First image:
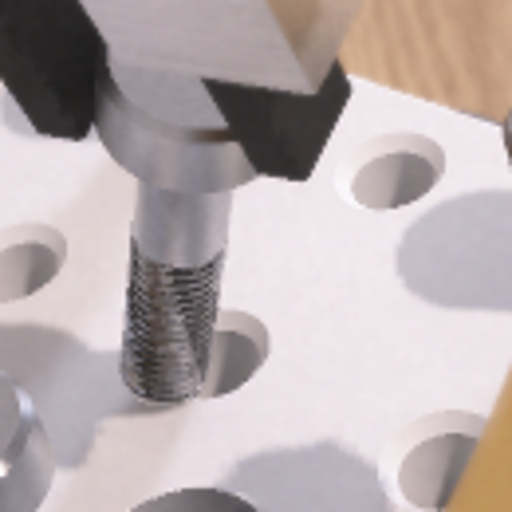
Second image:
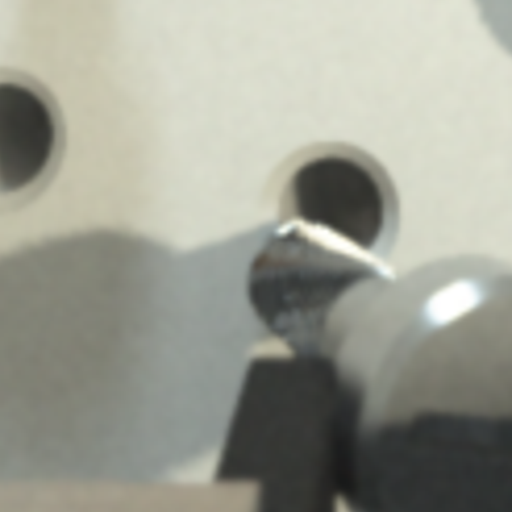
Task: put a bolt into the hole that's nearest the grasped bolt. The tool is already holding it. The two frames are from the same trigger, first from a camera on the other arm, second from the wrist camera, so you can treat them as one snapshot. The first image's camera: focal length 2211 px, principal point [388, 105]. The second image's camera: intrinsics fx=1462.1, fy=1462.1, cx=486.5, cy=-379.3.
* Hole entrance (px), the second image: [328, 216]
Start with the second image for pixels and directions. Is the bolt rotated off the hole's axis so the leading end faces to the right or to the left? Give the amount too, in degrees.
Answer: 22° left
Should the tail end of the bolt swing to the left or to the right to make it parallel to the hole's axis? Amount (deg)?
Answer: 22° left
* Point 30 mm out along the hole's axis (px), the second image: [272, 324]
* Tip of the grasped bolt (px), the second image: [297, 277]
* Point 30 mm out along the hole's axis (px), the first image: [113, 100]
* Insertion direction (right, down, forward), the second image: [0.00, 0.20, 0.98]
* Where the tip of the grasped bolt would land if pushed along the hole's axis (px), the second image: [300, 272]
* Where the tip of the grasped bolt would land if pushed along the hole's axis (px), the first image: [168, 382]
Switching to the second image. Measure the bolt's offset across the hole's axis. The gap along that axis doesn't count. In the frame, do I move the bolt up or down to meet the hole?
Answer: up
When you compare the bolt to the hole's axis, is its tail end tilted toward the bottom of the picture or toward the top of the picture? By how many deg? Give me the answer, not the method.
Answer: 1° up
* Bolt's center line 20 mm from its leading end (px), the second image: [380, 342]
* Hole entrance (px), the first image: [210, 353]
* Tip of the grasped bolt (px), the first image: [164, 370]
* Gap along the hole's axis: 2 mm
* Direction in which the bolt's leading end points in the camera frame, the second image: [-0.37, 0.20, 0.90]
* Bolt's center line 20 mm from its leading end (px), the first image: [180, 229]
